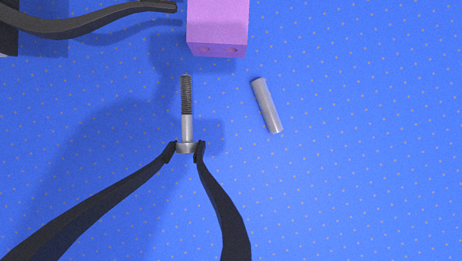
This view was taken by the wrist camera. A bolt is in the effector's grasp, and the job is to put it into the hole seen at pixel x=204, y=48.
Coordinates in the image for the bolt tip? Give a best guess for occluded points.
(185, 76)
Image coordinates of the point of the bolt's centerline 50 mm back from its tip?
(187, 148)
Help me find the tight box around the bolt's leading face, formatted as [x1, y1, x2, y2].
[179, 74, 191, 77]
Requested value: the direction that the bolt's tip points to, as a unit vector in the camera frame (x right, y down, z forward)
[-0.02, -1.00, -0.01]
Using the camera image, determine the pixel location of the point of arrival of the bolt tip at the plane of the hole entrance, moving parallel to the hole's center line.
(186, 43)
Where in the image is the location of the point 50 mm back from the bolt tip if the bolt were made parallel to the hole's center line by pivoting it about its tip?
(183, 148)
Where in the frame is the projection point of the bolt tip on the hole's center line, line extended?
(202, 79)
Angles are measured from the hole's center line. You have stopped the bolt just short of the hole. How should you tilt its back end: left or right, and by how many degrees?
Left, 3.3°
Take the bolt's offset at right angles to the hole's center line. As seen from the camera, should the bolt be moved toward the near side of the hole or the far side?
far
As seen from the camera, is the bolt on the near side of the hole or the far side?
near
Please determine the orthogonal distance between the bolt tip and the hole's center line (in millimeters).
12.7 mm
